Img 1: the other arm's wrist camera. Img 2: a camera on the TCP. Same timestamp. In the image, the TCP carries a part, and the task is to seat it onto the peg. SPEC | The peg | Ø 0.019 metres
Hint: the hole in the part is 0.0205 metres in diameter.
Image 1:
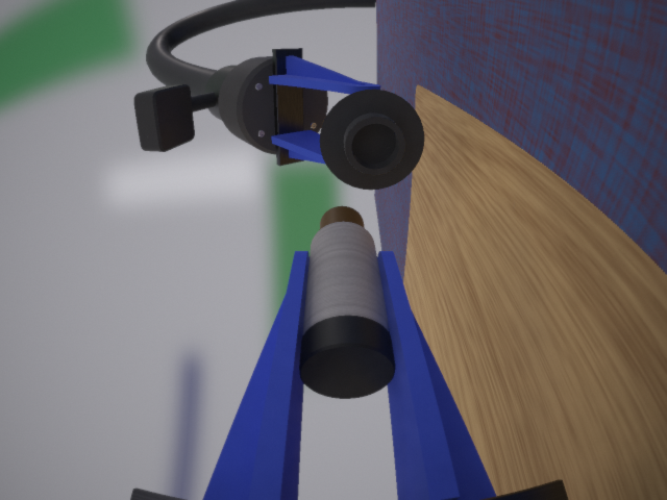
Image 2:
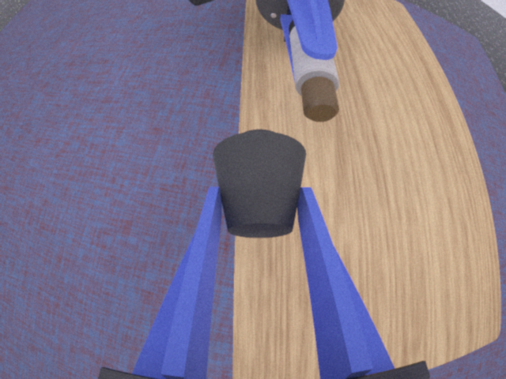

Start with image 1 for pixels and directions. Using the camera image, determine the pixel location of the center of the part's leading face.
(375, 146)

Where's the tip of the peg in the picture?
(341, 223)

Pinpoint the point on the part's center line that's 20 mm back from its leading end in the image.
(370, 135)

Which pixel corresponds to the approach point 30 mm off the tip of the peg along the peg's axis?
(340, 193)

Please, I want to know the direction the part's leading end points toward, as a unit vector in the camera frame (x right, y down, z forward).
[0.02, 0.54, -0.84]

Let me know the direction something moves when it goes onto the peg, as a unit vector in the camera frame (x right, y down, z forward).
[0.00, 0.57, -0.82]

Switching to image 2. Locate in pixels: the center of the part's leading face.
(259, 143)

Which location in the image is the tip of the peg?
(321, 113)

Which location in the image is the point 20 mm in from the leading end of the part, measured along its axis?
(259, 177)

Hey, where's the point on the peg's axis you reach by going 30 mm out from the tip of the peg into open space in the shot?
(327, 165)

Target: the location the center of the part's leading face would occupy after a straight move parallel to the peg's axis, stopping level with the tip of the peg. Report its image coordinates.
(259, 126)

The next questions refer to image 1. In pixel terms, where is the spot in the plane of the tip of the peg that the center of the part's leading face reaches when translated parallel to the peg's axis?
(378, 155)

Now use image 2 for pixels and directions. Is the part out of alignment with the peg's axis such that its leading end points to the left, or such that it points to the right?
left

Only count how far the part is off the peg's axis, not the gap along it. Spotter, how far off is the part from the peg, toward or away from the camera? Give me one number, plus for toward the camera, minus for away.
-8.9 mm

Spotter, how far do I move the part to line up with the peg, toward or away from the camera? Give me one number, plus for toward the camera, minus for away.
+8.9 mm

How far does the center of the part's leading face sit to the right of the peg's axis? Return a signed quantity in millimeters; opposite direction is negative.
-33.3
